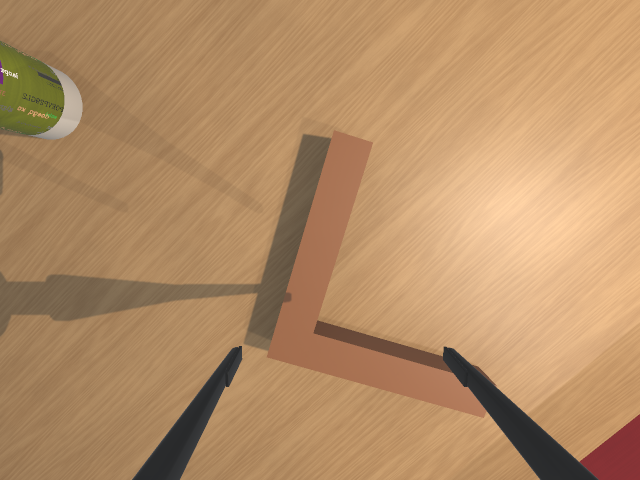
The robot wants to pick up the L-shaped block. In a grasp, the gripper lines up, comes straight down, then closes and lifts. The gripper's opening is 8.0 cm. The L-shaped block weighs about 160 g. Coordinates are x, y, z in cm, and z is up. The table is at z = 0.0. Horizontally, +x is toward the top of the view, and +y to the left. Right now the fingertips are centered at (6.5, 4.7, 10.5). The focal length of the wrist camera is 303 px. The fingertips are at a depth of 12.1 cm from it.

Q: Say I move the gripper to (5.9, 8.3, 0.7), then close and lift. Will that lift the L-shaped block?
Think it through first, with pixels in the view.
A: Open fingertips: (226, 292) and (337, 292)
Their height above the table: 0.7 cm
Way in: clear.
The fingers overlap it by 1.8 cm from their tips.
Width at the pads: 2.7 cm
Once gripped, the pads press on it about 15° from head-on.
Weight: about 160 g
Center of mass: (354, 306), 3.7 cm horizontally from the middle of where it's gripped
The pads can hold that.
Answer: Yes

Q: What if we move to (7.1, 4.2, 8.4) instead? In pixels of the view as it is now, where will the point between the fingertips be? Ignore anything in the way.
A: (349, 316)

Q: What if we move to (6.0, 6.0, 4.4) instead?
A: (313, 309)

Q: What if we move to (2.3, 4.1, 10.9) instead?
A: (356, 453)
